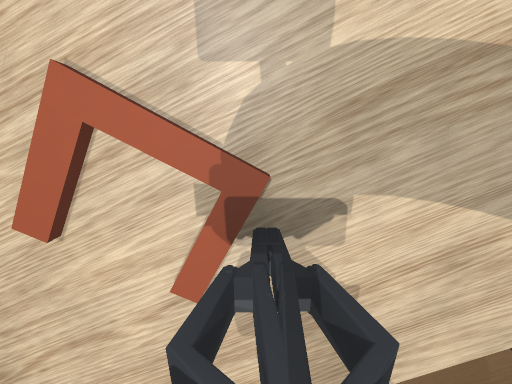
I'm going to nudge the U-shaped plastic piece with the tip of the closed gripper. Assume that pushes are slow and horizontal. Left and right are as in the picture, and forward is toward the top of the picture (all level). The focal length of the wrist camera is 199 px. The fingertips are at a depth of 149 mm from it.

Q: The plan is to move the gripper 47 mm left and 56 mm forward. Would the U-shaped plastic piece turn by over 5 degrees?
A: Yes.
